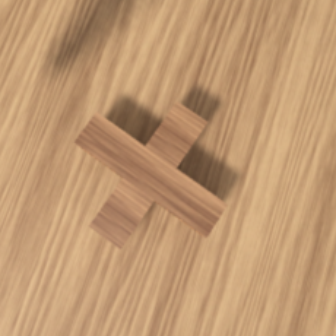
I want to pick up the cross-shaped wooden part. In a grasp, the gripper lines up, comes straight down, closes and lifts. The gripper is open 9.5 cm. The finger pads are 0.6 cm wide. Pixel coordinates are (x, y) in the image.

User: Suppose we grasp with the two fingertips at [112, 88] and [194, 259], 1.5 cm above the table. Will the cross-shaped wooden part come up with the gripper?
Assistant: Yes
